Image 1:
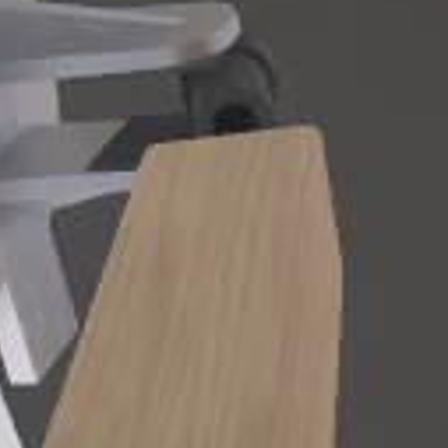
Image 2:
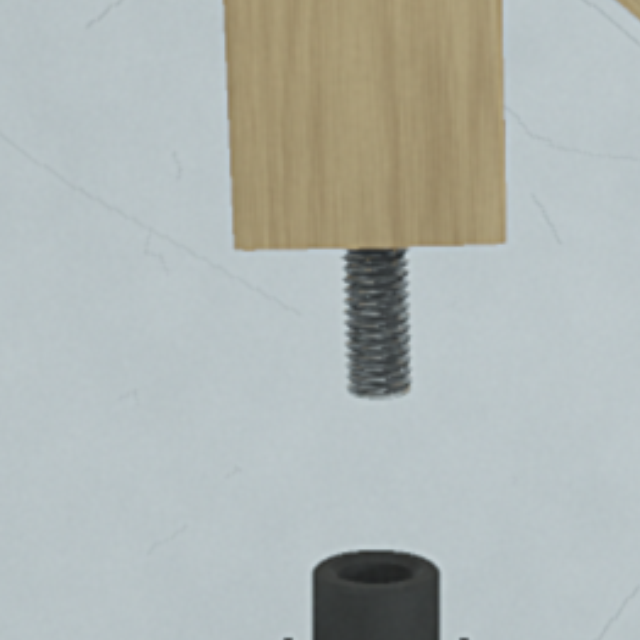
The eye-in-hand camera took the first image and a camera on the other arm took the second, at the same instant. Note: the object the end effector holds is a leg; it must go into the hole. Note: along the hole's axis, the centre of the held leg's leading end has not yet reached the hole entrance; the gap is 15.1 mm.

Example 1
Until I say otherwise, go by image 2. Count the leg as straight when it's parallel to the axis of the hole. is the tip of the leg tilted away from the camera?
yes

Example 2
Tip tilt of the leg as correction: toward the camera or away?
As correction, the tip should be tilted 8° toward the camera.

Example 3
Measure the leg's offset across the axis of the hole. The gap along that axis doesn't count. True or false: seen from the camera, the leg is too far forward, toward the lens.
False

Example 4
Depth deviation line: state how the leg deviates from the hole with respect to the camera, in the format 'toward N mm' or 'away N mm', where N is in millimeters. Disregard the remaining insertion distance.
away 1.3 mm

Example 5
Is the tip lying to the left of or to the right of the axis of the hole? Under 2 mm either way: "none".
none

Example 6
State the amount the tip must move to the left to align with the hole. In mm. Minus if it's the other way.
0.3

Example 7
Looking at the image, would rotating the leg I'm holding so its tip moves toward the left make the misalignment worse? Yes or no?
No

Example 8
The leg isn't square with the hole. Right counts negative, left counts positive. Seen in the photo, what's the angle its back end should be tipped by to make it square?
-2°
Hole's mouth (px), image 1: (235, 126)
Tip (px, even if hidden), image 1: (253, 168)
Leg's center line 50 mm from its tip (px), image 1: (216, 362)
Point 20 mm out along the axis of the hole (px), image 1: (245, 183)
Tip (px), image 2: (379, 390)
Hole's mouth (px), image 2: (376, 567)
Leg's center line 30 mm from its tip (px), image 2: (368, 46)
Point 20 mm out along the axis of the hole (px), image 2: (376, 337)
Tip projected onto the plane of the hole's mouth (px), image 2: (379, 563)
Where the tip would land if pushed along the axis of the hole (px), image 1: (245, 126)

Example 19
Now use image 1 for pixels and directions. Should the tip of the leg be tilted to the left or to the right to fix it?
The tip should be tilted to the left.

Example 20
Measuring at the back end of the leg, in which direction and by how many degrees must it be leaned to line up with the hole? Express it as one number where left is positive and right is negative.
-8°

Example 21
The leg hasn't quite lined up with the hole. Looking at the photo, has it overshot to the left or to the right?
It has overshot to the right.

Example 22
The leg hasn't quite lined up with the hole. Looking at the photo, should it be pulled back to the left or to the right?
It should be pulled back to the left.
